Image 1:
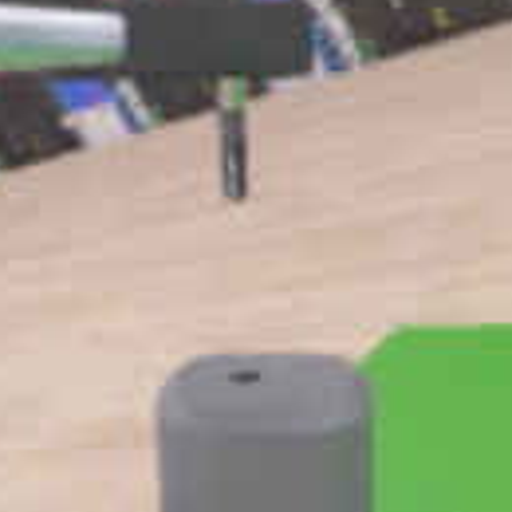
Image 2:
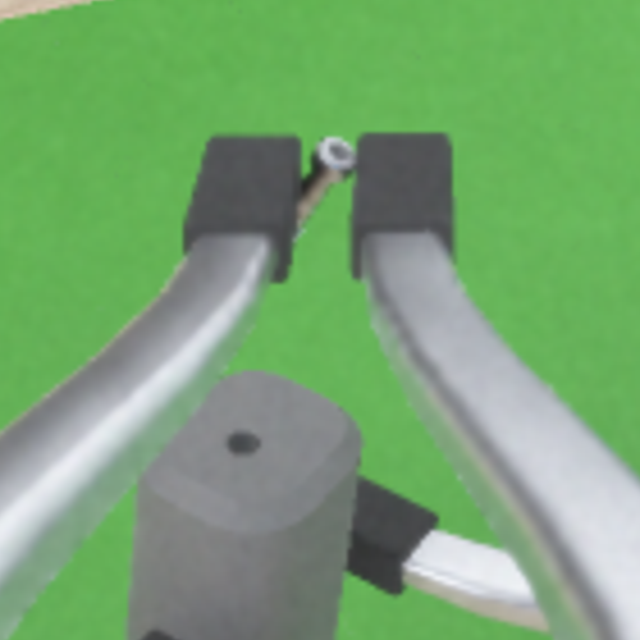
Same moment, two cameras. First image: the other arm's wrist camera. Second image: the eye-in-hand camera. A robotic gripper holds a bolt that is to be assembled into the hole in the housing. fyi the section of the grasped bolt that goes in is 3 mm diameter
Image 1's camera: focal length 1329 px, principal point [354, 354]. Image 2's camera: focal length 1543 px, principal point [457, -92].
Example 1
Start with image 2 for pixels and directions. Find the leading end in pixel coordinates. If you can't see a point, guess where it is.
[245, 288]
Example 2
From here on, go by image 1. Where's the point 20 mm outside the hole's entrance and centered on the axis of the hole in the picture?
[240, 207]
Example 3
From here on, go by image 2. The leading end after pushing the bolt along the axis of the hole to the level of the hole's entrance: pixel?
[230, 442]
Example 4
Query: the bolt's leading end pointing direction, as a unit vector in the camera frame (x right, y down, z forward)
[-0.49, 0.74, 0.46]
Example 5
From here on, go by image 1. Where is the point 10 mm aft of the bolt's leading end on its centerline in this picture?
[232, 119]
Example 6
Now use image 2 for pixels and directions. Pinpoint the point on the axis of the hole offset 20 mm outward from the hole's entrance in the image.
[258, 298]
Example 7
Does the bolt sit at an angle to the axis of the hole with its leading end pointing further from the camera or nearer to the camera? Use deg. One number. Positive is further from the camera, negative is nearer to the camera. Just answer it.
11.4
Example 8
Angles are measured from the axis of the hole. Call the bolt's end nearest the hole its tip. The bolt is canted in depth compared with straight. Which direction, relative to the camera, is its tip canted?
Away from the camera
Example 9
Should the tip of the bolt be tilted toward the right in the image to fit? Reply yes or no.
yes
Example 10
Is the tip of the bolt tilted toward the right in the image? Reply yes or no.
no
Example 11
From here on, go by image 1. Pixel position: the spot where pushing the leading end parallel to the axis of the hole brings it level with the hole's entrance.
[240, 373]
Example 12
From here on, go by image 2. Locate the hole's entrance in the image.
[242, 443]
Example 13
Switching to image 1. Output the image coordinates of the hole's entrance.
[245, 377]
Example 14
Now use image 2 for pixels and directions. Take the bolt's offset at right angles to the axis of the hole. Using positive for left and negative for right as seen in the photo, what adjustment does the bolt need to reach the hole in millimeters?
-1 mm
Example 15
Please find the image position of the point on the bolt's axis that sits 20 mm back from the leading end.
[328, 168]
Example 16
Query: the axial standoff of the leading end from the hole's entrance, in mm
21 mm
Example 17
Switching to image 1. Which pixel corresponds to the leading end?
[235, 195]
